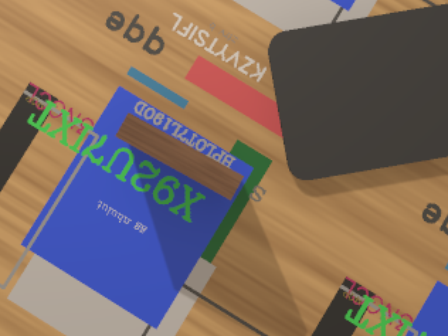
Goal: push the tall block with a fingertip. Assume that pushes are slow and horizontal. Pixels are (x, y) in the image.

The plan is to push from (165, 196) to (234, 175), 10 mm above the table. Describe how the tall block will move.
It slides, and turns counterclockwise by about 30° (seen from above).

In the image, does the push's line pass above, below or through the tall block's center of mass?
Below it

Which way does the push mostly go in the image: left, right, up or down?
right
